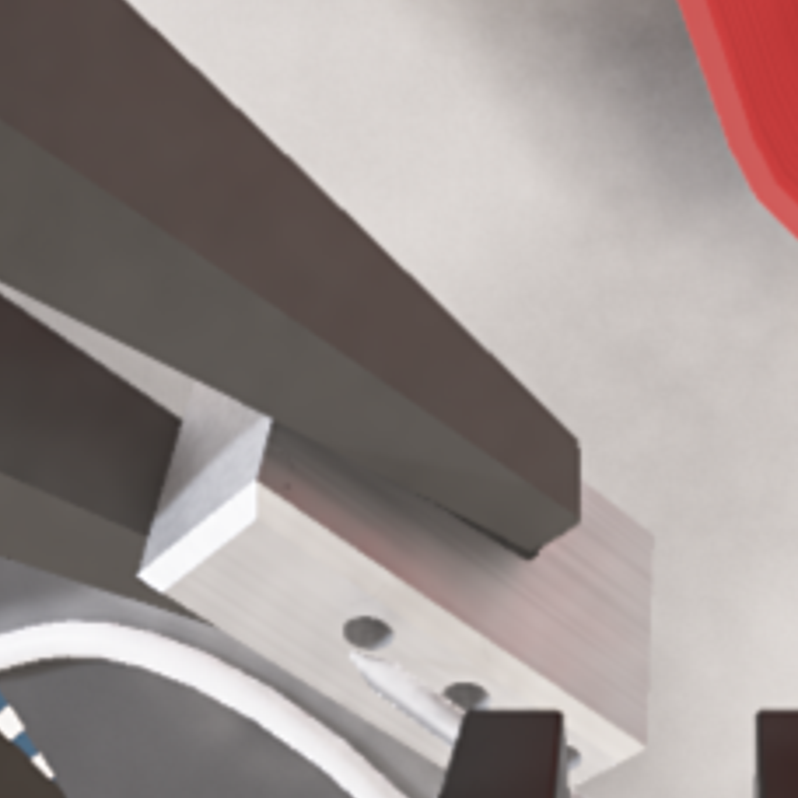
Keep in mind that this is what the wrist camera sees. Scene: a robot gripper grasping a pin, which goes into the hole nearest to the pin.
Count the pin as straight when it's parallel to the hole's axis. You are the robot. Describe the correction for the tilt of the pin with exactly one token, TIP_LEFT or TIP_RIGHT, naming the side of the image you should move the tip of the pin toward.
TIP_RIGHT
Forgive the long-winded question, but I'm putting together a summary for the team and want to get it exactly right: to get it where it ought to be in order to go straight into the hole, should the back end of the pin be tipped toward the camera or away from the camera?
Away
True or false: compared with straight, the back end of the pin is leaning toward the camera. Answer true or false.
true
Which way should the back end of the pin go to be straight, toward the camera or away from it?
Away from the camera, by 27°.
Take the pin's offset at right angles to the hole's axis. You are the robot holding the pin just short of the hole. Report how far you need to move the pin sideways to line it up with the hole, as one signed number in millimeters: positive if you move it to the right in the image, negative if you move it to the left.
+1 mm
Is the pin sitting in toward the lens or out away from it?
out
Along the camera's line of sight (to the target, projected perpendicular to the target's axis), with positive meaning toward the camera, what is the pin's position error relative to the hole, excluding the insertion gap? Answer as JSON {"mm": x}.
{"mm": -1}
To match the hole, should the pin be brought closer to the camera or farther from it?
Closer
